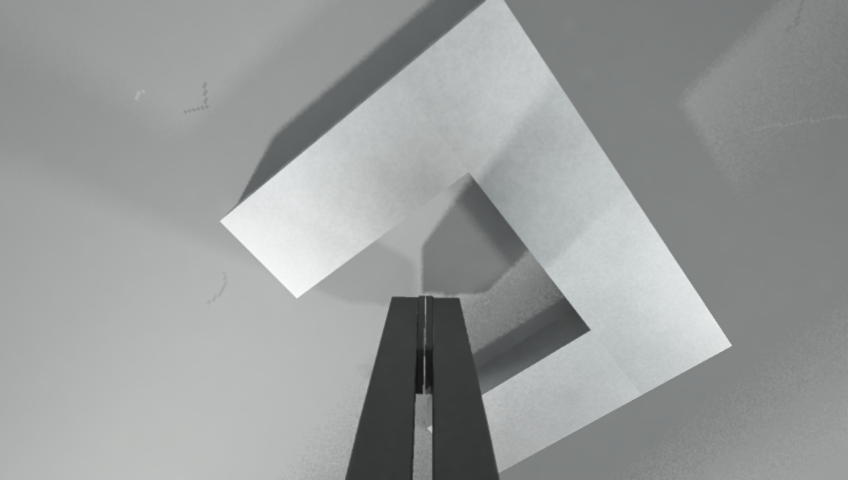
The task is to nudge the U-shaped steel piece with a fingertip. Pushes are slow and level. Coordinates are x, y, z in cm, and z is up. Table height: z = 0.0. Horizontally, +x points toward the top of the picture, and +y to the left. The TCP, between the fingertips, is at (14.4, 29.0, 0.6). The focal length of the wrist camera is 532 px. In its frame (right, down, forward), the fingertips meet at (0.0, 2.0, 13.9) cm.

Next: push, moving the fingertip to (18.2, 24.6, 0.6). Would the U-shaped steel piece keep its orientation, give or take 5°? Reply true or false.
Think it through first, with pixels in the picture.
The push goes from (425, 316) to (613, 177).
In the picture, it goes mostly right.
The center of mass is at (507, 260).
The push's line passes through the center of mass.
Pushing right, through the center of mass, slides it with almost no turn.
Answer: true
